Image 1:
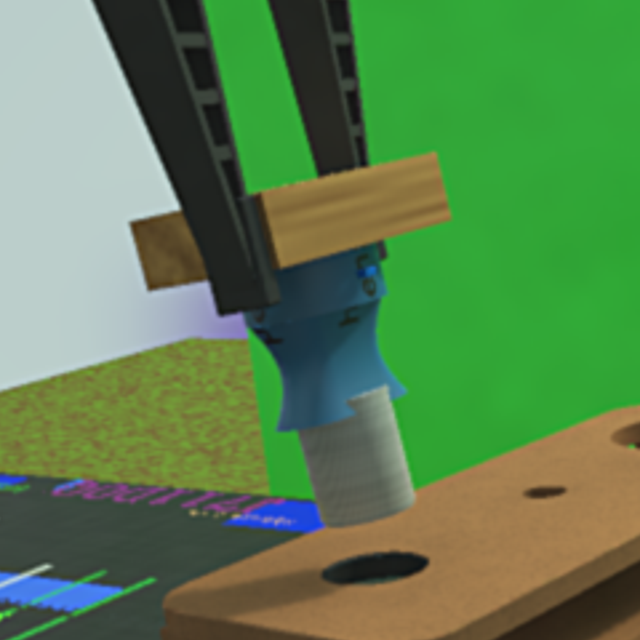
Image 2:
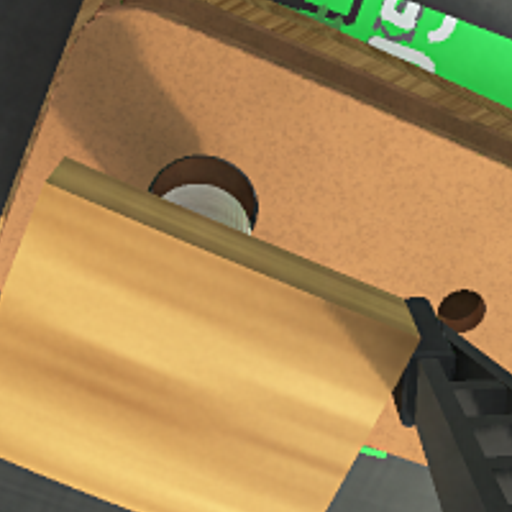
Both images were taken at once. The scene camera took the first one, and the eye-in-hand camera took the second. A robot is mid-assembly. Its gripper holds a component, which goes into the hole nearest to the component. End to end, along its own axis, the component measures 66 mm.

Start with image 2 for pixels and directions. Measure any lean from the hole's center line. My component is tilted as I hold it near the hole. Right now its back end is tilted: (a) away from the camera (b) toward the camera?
b

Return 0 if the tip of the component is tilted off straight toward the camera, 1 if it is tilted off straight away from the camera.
1

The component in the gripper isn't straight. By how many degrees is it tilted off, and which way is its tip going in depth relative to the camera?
8°, tip away from the camera
